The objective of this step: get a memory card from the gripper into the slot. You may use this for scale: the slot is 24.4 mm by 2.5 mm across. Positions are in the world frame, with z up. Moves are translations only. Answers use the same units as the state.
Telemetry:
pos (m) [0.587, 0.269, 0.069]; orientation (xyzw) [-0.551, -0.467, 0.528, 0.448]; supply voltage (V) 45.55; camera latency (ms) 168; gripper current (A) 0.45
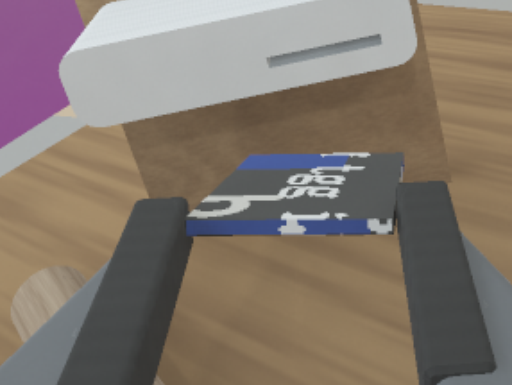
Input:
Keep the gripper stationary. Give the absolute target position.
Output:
[0.587, 0.269, 0.069]

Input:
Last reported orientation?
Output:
[-0.551, -0.467, 0.528, 0.448]
